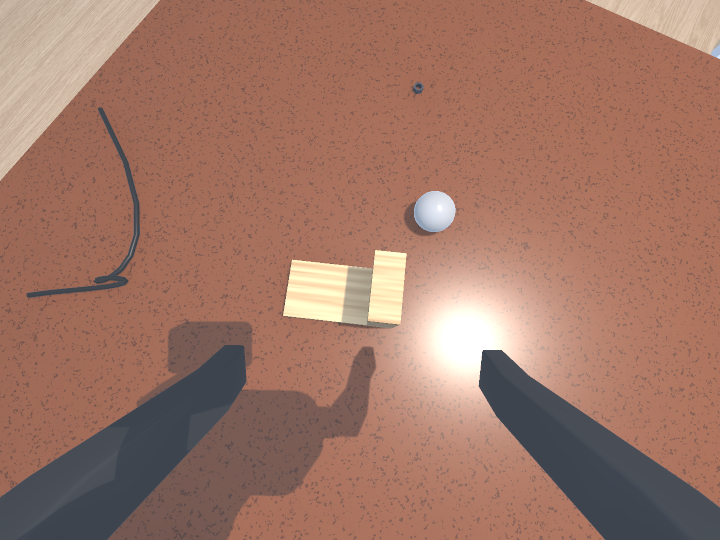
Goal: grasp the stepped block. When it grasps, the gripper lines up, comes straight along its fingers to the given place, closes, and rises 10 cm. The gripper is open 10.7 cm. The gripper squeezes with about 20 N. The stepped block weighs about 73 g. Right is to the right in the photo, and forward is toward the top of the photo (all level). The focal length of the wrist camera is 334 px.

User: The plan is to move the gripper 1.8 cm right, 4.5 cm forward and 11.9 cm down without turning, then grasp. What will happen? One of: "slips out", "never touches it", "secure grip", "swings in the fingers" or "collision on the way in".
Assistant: secure grip

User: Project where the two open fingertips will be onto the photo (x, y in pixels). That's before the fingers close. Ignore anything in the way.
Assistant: (320, 298) and (448, 300)

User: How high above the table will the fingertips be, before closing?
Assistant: 3.1 cm

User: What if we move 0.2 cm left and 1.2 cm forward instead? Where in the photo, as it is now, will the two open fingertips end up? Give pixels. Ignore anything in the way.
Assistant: (243, 337) and (474, 341)

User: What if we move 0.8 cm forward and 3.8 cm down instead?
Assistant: (269, 346) and (456, 349)
